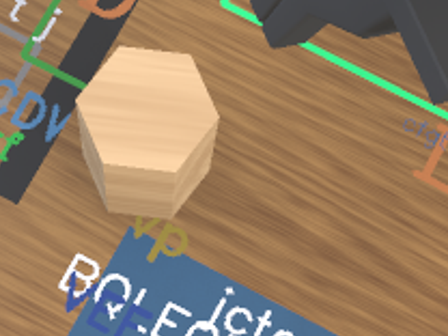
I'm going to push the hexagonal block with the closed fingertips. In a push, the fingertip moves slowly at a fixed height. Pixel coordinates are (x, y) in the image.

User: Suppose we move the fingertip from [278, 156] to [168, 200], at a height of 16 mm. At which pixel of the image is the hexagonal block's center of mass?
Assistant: [146, 137]

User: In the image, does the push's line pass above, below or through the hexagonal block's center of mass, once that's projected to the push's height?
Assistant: Below it

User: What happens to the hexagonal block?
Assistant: It slides, and turns clockwise by about 25° (seen from above).
